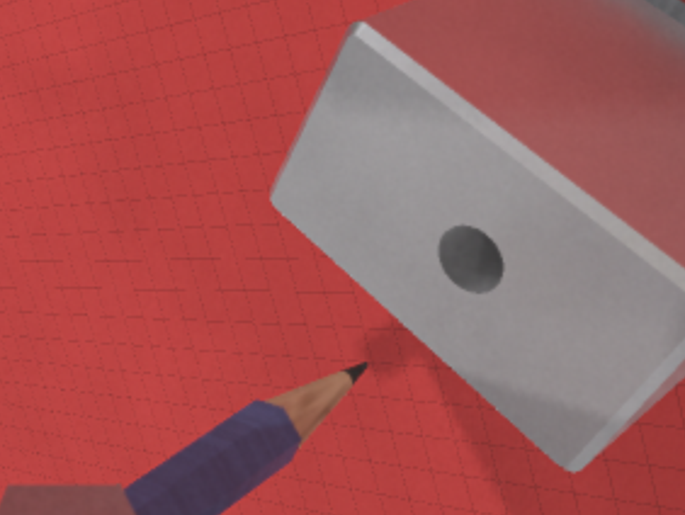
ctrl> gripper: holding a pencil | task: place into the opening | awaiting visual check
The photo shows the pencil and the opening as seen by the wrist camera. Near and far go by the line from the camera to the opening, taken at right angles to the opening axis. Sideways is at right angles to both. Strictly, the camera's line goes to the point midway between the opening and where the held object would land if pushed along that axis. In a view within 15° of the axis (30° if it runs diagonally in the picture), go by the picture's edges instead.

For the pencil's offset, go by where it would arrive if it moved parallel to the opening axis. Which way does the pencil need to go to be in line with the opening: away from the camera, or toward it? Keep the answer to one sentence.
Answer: It needs to go toward the camera.

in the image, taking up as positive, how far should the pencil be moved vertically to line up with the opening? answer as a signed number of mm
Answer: +4.3 mm
